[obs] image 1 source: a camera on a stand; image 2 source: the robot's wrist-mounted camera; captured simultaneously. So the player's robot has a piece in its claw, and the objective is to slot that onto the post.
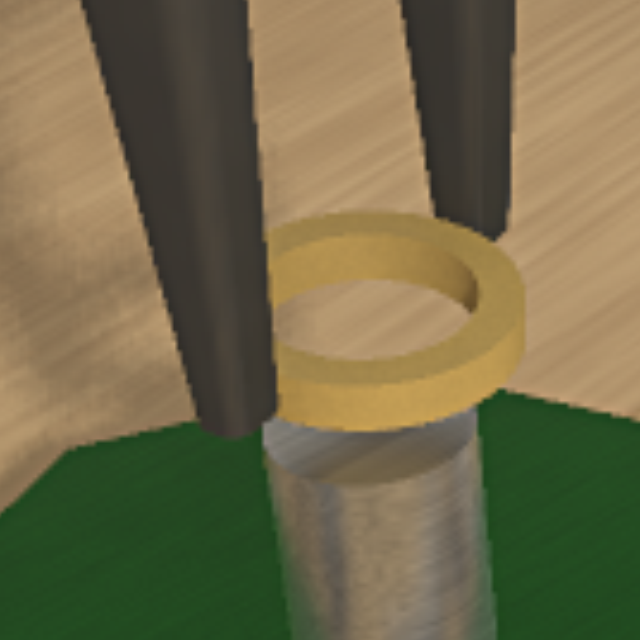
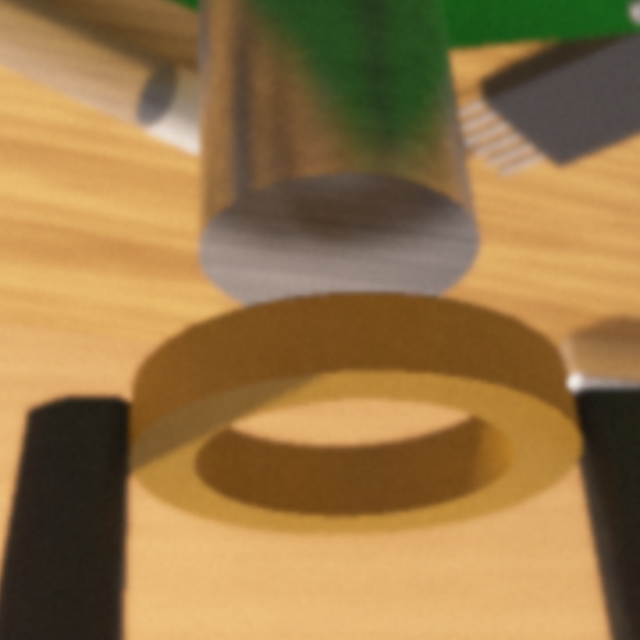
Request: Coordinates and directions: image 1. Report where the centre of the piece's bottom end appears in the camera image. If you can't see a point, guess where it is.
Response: (367, 341)

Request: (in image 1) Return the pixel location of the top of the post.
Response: (369, 424)

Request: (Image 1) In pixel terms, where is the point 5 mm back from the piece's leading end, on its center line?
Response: (364, 296)

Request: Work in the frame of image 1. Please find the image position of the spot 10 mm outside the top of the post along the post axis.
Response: (359, 337)

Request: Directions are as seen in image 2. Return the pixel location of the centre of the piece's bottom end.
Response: (347, 386)

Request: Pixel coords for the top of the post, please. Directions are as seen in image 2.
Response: (338, 252)

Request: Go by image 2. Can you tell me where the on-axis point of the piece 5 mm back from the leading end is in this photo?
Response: (353, 460)

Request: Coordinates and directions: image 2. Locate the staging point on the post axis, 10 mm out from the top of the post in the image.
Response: (348, 382)

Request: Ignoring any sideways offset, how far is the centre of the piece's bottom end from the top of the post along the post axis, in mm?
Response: 9.9 mm

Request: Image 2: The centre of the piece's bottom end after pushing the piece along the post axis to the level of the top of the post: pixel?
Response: (337, 259)

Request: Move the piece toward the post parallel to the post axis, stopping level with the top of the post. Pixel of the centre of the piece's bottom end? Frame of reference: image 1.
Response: (377, 427)

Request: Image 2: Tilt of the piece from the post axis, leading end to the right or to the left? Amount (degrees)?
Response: 0°

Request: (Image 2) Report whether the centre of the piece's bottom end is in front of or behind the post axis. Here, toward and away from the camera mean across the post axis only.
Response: Behind

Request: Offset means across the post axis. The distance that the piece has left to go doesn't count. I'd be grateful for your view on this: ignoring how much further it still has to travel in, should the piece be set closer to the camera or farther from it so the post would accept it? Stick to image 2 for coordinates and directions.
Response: closer

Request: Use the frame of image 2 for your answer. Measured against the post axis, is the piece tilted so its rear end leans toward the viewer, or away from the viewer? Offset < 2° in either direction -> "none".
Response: Away

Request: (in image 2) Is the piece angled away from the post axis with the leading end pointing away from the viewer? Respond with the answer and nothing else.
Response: No
